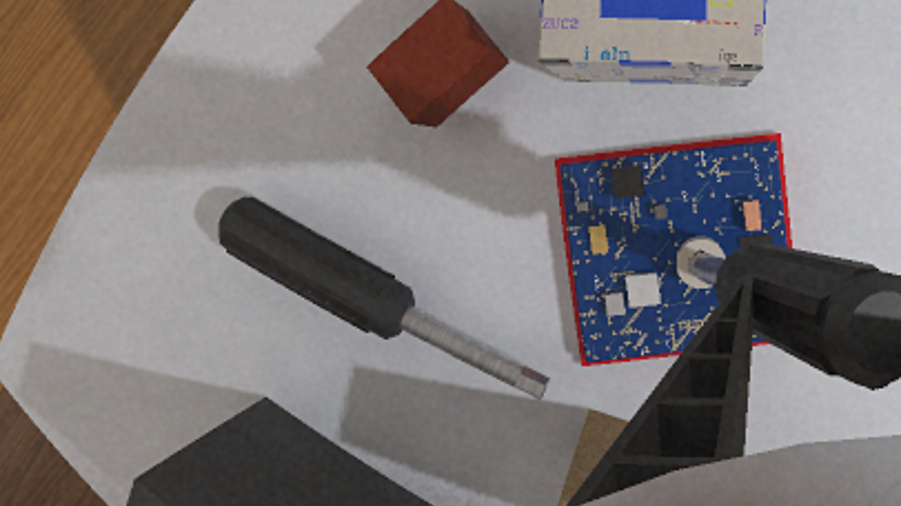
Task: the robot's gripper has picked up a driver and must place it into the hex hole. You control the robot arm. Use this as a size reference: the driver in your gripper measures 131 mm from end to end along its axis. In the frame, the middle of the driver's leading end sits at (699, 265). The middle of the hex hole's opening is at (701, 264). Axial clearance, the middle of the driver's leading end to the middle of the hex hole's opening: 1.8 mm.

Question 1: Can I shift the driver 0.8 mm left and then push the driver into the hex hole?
Not yet. That move goes the wrong way. Tilt the driver's rear end 12 degrees left, pivoting on its leading end. Roll it 6 degrees counterclockwise, as seen from its rear end. Shift the driver 0.8 mm right. Then push it straight in.
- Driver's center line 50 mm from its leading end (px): (745, 282)
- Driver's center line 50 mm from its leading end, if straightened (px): (704, 289)
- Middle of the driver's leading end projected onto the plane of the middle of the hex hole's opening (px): (699, 264)
